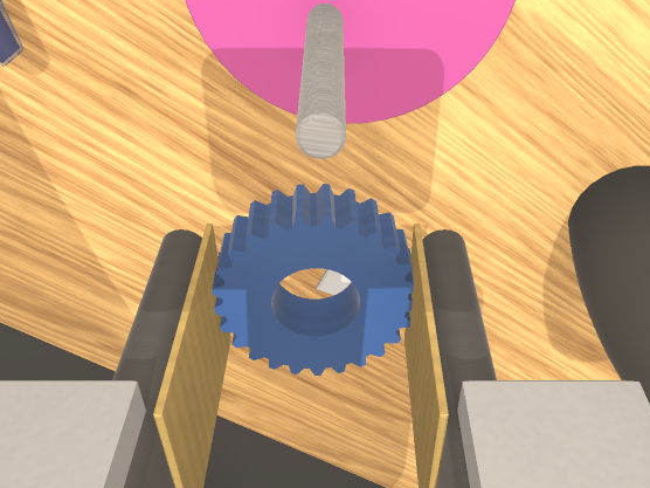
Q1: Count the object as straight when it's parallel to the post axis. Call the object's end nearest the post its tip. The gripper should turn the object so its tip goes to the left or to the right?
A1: So the tip goes to the right.
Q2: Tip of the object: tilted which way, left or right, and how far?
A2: 2° to the left
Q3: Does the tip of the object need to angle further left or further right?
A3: Further right
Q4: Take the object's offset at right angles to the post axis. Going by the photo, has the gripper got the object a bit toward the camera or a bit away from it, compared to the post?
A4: A bit away from the camera, 4 mm.
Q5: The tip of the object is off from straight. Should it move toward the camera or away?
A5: toward
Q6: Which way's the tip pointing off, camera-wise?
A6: Away from the camera.
